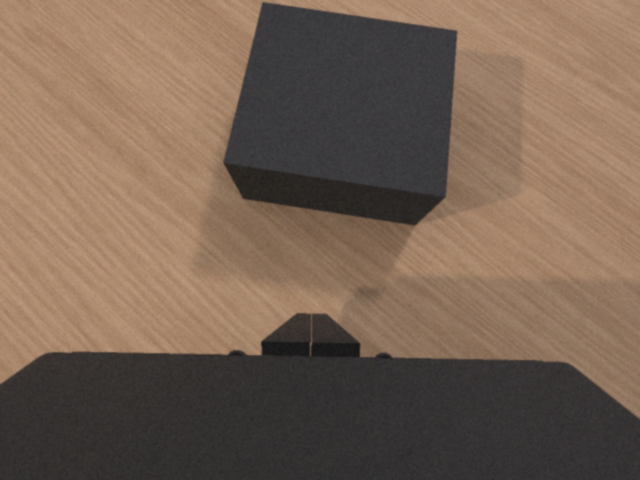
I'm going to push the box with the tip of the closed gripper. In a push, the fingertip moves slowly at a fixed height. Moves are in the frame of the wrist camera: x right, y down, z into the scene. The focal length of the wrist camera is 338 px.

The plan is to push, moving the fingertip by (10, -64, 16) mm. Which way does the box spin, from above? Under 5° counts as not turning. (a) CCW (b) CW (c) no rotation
c
